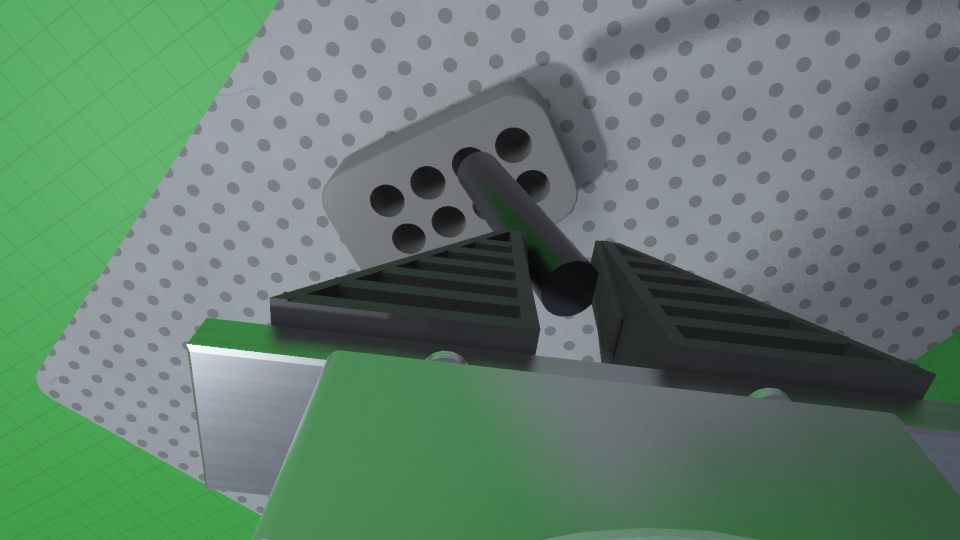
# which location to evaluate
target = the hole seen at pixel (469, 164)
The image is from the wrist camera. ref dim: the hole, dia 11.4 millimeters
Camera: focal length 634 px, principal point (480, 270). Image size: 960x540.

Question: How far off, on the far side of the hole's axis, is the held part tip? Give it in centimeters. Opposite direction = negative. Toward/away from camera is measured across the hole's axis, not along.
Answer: -1.24

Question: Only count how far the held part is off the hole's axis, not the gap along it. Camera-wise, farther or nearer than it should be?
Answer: Nearer

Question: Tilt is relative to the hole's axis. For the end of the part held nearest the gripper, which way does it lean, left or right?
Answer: right

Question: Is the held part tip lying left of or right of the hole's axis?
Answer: Right

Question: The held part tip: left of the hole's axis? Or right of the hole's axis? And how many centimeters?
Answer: 0.28 cm right

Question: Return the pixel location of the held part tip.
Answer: (478, 172)

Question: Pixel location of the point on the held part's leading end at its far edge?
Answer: (476, 193)

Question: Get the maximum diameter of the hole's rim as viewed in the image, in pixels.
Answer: 36

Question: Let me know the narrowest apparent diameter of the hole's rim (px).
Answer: 34

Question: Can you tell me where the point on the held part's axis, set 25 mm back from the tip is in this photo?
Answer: (509, 211)

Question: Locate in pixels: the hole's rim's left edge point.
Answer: (452, 162)

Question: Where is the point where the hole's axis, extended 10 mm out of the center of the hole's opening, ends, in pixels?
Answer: (468, 175)

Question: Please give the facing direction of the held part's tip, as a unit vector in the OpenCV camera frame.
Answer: [-0.26, -0.46, 0.85]

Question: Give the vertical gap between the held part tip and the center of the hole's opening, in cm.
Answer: 4.07

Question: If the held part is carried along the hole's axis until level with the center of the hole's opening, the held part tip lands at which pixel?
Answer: (484, 127)

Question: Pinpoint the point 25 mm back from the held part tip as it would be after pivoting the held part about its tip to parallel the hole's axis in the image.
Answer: (474, 212)

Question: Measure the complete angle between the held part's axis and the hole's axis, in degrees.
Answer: 17
